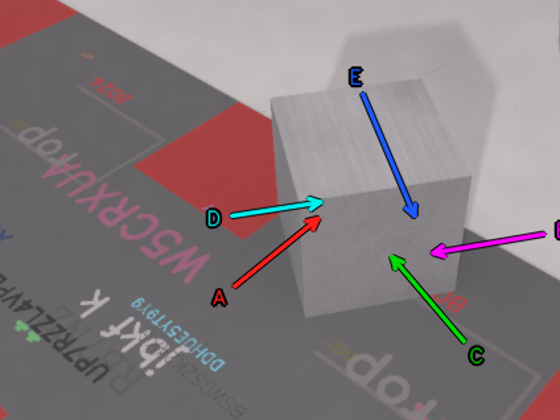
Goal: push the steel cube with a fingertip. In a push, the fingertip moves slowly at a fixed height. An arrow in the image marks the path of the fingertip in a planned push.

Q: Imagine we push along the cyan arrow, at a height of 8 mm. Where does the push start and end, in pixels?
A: From (231, 215) to (320, 202)

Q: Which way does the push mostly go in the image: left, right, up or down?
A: right

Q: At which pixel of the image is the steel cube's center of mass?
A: (364, 196)

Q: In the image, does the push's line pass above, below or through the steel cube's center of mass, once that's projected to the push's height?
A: Above it

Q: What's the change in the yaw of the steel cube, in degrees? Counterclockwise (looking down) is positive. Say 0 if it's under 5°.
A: -14
